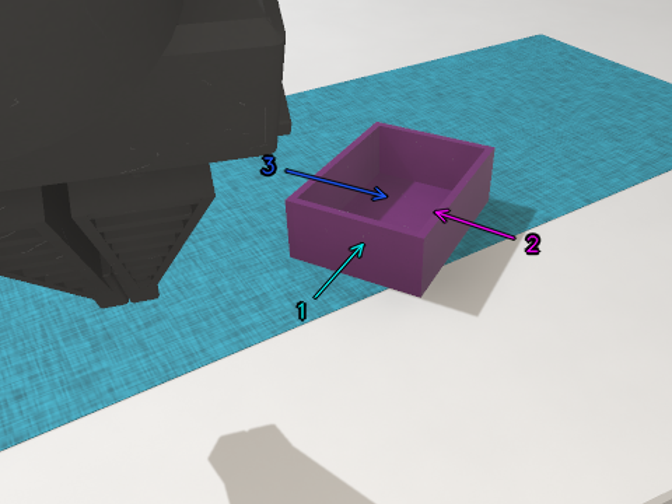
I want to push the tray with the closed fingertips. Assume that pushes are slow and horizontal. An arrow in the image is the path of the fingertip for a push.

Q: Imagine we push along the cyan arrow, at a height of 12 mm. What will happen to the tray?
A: It slides along with almost no turn.
